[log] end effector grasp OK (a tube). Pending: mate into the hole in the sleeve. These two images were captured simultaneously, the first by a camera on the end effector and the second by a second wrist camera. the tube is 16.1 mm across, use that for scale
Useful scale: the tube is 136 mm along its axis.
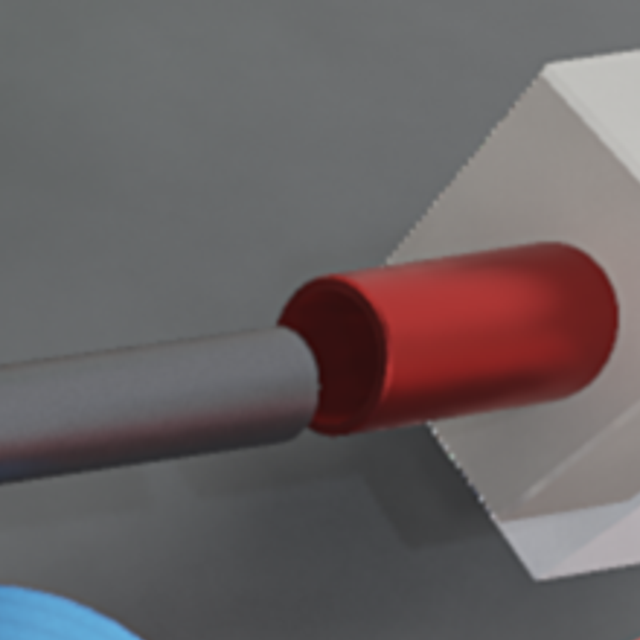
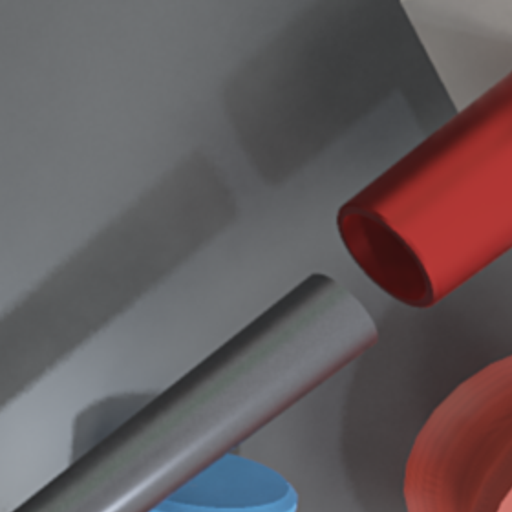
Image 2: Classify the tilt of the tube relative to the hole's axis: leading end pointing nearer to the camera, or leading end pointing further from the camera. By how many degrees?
further, 1 degree
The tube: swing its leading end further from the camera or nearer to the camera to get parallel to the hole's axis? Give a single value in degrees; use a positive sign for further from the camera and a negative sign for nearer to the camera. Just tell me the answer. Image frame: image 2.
-1
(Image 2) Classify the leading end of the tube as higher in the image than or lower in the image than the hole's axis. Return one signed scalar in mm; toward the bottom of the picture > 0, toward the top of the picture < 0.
3
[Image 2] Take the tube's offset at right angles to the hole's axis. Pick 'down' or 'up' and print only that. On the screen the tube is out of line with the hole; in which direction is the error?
down
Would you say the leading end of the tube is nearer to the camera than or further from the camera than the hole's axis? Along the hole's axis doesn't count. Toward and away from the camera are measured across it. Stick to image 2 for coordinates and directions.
further
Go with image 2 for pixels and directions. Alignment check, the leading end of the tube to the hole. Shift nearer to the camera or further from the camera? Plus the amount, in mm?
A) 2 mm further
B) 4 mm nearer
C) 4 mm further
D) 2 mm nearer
D
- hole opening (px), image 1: (325, 357)
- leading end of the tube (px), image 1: (273, 385)
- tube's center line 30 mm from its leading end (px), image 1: (66, 415)
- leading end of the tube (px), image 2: (342, 309)
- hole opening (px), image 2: (382, 257)
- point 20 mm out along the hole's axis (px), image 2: (278, 337)
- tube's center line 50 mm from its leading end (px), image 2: (107, 489)
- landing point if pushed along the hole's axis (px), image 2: (391, 272)
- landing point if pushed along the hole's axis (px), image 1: (336, 375)
